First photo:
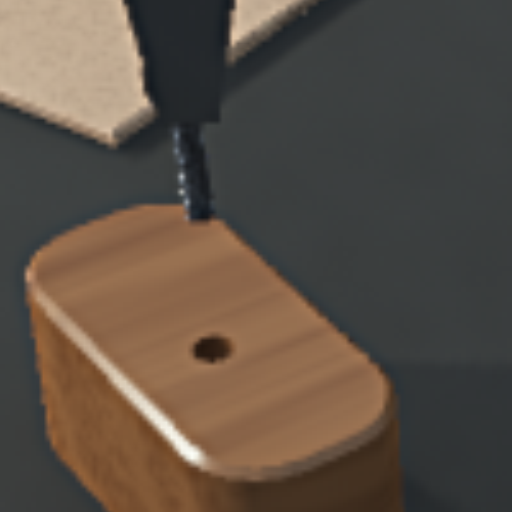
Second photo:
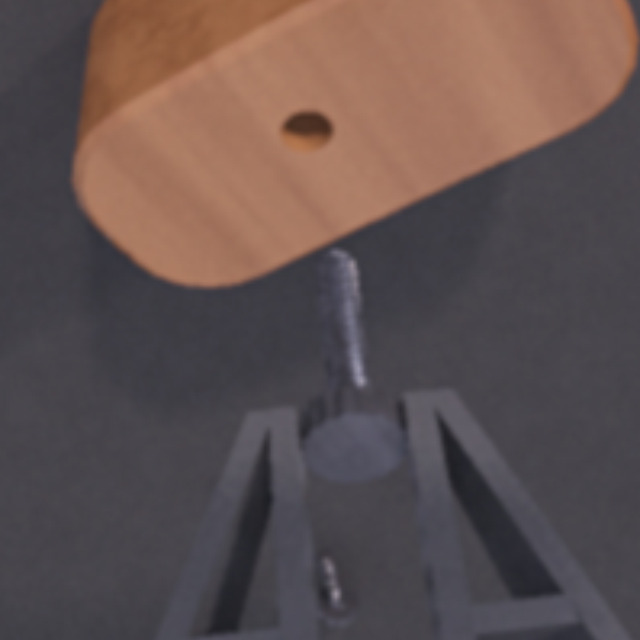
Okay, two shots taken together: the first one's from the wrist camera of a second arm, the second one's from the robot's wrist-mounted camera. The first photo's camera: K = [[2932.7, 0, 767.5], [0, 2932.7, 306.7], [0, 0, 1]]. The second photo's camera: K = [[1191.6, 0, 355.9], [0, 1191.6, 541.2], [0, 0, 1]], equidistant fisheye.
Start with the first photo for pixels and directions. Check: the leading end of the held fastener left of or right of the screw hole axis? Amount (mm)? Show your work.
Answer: Tip at (201, 216), screw hole at (213, 349)
Gap along the axis ≈ 16.7 mm
Pushed straight in, it lands at (214, 343)
Its miss has a component of 1.9 px right
Scale that way ≈ 9.56 px/mm
Offset = 1.9 / 9.56 = 0.2 mm
Final answer: right, 0.2 mm

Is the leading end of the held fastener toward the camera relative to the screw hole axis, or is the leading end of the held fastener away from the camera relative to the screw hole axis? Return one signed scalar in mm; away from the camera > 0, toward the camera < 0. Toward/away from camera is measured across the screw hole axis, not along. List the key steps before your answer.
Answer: The first photo: tip at (201, 216), screw hole at (213, 349)
The second photo: tip at (334, 265), screw hole at (307, 131)
Let g be the gap along the axis, d the offset away from the first photo's camera, and s the offset to the right in the first photo
s ≈ 0.2 mm
In the first photo it looks 13.8 mm out along the axis: 0.79 g + 0.62 d = 13.8
In the second photo it looks 1.0 mm across the axis (right is positive): 1.0 d = 1.0
Solving: g = 16.7 mm, d = 1.0 mm
Final answer: 1.0
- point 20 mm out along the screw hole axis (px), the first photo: (197, 195)
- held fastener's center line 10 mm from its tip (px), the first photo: (188, 136)
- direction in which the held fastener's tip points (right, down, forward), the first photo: [0.01, 0.79, 0.62]
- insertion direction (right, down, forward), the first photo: [-0.03, 0.79, 0.61]
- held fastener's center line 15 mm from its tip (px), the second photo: (351, 412)
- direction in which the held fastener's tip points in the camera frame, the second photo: [-0.09, -0.81, 0.57]
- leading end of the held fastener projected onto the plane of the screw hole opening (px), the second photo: (318, 132)

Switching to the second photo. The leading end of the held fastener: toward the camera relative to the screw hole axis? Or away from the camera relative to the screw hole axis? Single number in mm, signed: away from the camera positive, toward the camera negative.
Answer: 0.2
